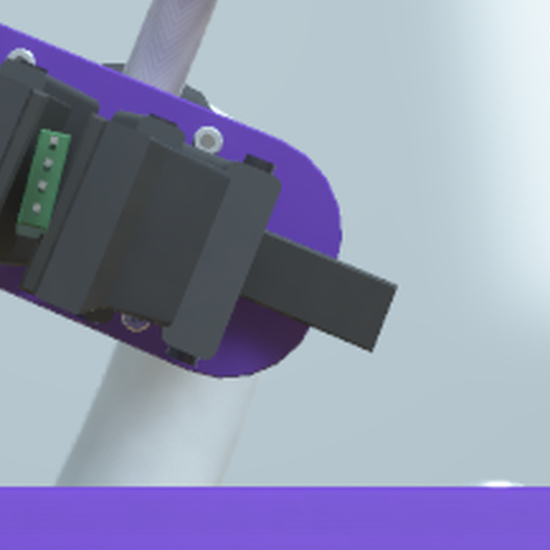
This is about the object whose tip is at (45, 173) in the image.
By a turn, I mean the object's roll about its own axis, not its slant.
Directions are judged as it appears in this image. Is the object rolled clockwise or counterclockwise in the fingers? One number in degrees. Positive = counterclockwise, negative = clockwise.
9
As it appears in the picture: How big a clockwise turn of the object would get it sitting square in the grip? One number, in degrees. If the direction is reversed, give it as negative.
9
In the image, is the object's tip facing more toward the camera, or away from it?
toward
